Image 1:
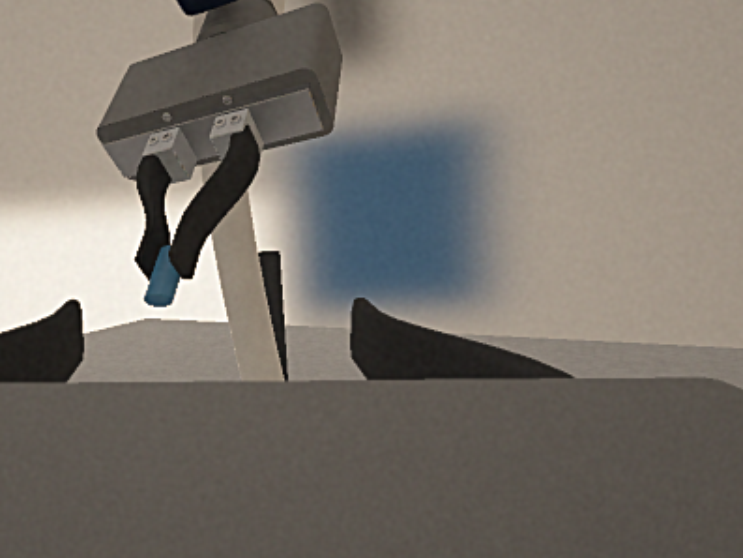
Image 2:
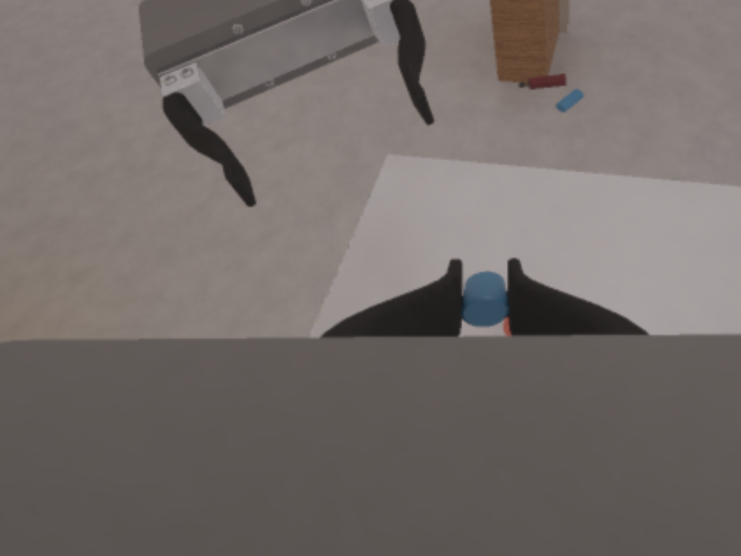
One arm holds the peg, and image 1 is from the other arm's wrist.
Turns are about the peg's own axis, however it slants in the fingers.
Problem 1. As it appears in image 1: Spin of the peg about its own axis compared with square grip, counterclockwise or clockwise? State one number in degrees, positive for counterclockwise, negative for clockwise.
-8
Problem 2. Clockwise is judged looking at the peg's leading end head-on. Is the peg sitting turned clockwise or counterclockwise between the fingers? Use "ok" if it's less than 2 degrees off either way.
Clockwise
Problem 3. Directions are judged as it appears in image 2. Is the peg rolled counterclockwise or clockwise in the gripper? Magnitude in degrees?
Counterclockwise, 8 degrees
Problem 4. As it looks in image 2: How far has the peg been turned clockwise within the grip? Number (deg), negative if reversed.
-8
